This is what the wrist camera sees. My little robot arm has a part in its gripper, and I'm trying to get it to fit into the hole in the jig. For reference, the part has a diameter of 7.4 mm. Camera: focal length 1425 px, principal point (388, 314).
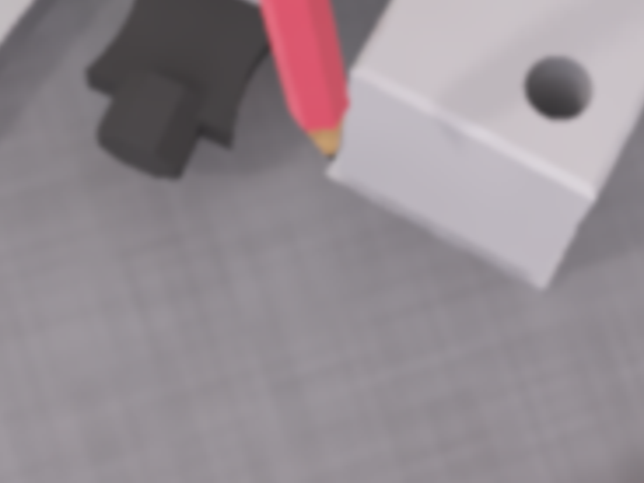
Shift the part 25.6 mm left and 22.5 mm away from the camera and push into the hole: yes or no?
No. That move goes the wrong way. Swing the part's back end 12.8° right and 9.2° towards the camera, pivoting on its leading end. Shift the part 25.6 mm right and 22.5 mm away from the camera. Then push it straight in.
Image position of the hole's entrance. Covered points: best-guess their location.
(558, 88)
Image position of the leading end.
(332, 159)
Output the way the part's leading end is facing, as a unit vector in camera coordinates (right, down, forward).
[0.09, 0.43, 0.90]
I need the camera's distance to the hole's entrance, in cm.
20.0 cm
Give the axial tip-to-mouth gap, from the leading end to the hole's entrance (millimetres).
7.4
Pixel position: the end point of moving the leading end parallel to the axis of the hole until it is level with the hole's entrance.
(330, 177)
